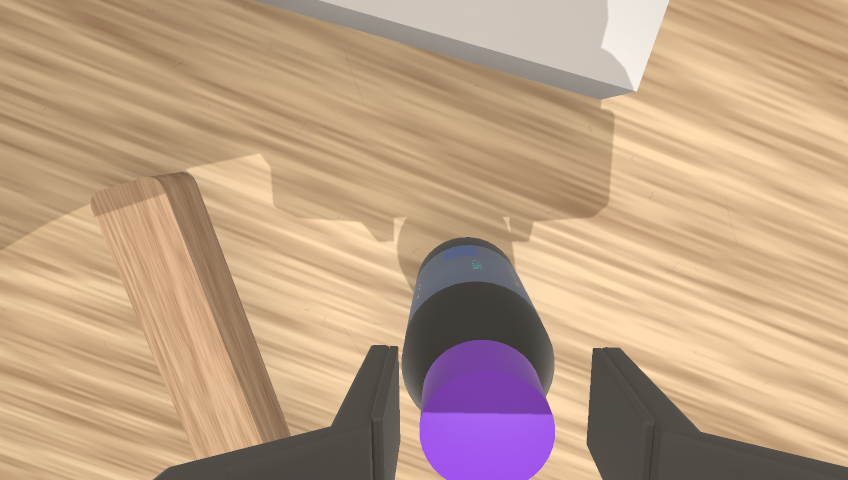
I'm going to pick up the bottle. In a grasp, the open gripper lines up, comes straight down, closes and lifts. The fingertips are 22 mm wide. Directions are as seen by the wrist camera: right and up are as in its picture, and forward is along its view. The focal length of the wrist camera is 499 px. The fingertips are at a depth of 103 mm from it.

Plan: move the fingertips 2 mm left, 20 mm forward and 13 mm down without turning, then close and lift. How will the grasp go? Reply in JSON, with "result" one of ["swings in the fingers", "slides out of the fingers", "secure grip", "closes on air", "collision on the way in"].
{"result": "secure grip"}

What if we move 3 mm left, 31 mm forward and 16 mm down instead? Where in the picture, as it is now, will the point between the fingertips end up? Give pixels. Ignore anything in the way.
(466, 419)
